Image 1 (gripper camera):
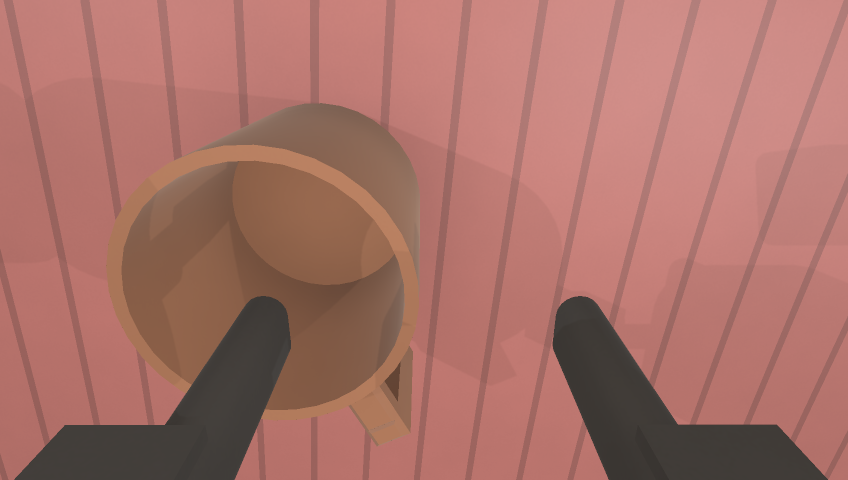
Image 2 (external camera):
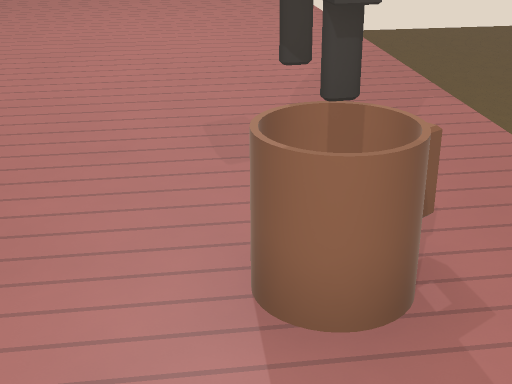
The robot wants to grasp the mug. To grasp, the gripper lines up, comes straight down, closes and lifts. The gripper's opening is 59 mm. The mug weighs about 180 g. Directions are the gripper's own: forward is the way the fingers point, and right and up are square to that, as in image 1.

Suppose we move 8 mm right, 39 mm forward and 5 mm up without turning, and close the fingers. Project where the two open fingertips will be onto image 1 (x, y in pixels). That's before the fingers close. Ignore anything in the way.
(349, 239) and (549, 239)

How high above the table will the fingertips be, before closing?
49 mm

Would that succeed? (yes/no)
yes
